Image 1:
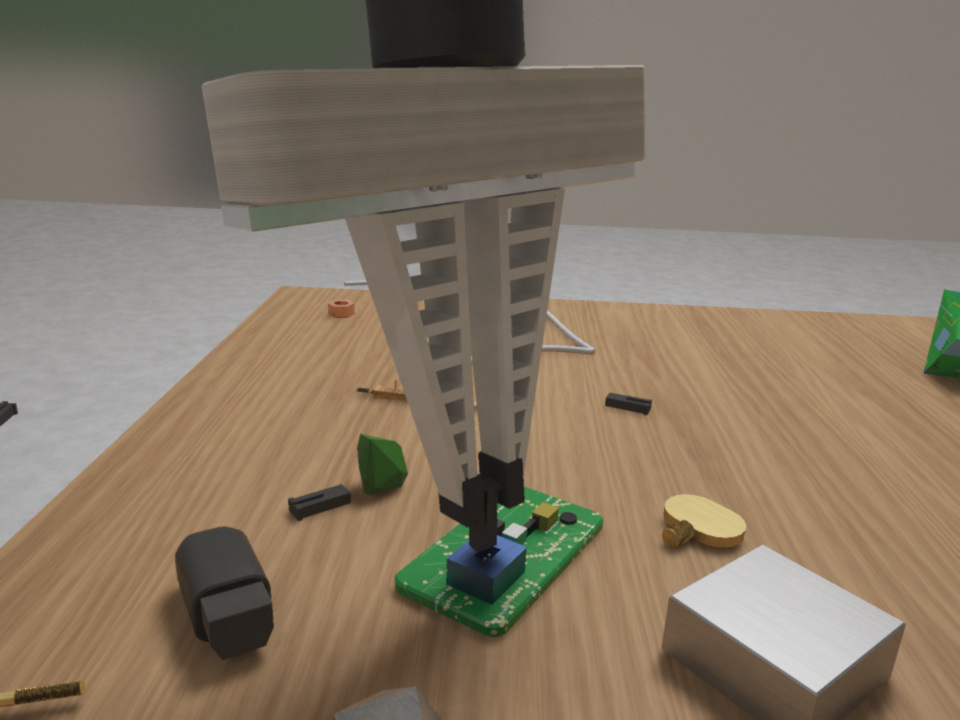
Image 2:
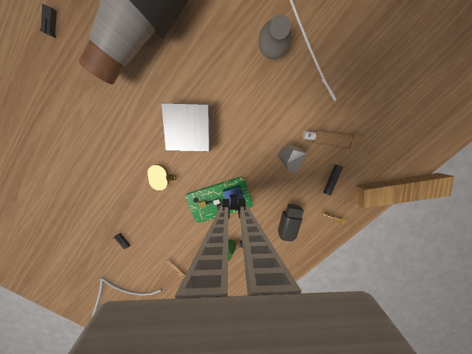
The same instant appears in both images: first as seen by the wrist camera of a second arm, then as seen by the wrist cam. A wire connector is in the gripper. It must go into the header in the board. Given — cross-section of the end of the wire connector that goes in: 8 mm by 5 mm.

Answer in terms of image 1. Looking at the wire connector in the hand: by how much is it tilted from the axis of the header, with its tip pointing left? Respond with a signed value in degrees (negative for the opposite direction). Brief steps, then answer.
Tip at [482, 545]
20 mm back along its center line: [483, 493]
If it were straight, that would be at [485, 493]
The difference has a component of 2.0 px left
At about 3.07 px/mm, that's 2.0 / 3.07 = 0.7 mm
Its back end leans asin(0.7 / 20) = 2° that way, so its tip points right
Answer: -2
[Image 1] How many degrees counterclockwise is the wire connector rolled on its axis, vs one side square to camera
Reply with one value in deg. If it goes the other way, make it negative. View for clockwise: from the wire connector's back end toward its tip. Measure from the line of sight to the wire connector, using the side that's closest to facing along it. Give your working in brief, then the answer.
Across its tip, its midline runs from [473, 549] to [492, 542]
Square to the camera, that would run from [471, 545] to [494, 546]
So it's rolled about 35° counterclockwise
Answer: +35
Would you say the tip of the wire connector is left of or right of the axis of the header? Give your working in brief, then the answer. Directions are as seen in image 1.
Tip at [482, 545], header at [487, 552]
Gap along the axis ≈ 1.9 mm
Pushed straight in, it lands at [482, 550]
Its miss has a component of 4.7 px left
Scale that way ≈ 2.98 px/mm
Offset = 4.7 / 2.98 = 1.6 mm
Answer: left
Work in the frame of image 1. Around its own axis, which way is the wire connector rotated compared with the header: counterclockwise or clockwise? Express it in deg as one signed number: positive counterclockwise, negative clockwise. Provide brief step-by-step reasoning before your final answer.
Across its tip, its midline runs from [473, 549] to [492, 542]
Matched to the header, that would run from [476, 551] to [489, 540]
So it's rolled about 23° clockwise
Answer: -23
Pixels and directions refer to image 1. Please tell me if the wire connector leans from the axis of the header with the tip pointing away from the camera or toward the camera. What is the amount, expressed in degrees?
0°
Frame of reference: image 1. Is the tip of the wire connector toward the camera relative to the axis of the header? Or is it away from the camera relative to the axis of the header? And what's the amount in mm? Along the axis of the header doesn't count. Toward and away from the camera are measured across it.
away, 1.0 mm
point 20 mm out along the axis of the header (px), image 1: [489, 500]
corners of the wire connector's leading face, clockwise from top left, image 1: [468, 546], [488, 538], [497, 545], [477, 553]
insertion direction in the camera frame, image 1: [-0.04, 0.93, 0.36]
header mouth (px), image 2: [233, 196]
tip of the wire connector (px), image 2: [233, 198]
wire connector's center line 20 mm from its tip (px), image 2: [233, 206]
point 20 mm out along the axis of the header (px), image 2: [233, 203]
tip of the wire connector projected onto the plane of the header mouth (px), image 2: [233, 197]
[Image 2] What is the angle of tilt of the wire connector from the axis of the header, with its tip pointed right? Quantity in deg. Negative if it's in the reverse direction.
-1
